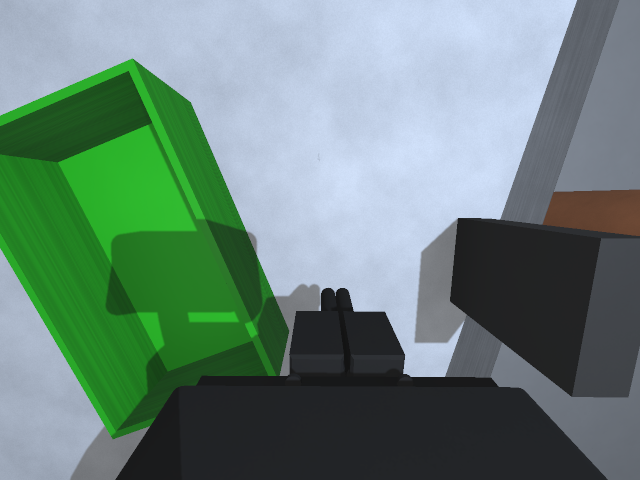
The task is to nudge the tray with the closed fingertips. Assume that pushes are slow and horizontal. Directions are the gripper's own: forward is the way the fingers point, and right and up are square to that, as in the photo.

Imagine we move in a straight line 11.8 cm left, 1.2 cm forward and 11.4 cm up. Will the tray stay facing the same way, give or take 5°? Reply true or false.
false

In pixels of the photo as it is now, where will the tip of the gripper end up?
(101, 77)

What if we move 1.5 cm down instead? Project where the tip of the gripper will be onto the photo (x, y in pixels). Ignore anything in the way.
(334, 324)

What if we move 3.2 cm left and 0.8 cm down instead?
(278, 312)

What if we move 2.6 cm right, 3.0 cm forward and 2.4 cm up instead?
(372, 246)

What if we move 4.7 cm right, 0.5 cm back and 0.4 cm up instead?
(421, 298)

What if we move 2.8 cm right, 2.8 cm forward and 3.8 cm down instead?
(369, 331)

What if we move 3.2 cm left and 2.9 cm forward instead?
(284, 279)

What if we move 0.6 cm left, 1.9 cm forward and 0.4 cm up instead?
(323, 280)
